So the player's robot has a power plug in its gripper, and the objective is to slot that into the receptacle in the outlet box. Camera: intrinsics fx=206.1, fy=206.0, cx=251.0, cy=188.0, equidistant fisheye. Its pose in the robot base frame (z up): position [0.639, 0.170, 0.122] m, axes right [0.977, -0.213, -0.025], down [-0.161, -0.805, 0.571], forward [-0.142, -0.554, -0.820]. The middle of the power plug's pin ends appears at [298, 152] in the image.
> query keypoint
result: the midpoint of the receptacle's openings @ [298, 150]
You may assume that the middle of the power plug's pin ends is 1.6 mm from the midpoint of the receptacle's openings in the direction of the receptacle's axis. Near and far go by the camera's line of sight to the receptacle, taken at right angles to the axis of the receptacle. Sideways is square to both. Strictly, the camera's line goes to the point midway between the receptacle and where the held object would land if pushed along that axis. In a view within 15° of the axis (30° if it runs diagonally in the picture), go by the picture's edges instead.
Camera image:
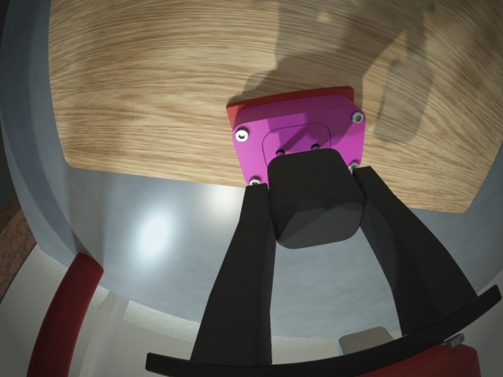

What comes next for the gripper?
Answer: It's lined up and straight, so guide it straight in.
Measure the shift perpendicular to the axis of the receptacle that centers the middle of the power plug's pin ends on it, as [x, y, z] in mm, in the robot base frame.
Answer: [0.3, 0.1, 0.0]
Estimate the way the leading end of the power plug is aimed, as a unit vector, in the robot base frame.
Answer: [0.00, 0.13, -0.99]
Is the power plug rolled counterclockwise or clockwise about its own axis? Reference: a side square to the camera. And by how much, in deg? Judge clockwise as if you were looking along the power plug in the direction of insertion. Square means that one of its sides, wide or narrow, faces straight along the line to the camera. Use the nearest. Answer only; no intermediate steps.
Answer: 11° clockwise
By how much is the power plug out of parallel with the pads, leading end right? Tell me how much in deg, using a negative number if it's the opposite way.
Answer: 0
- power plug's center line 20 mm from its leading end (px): [305, 176]
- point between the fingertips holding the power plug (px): [311, 192]
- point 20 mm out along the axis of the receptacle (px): [306, 173]
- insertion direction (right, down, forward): [0.00, -0.67, 0.74]
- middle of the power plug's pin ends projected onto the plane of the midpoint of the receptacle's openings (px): [297, 150]
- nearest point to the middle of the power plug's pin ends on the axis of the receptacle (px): [298, 152]
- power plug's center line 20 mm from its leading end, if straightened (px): [306, 176]
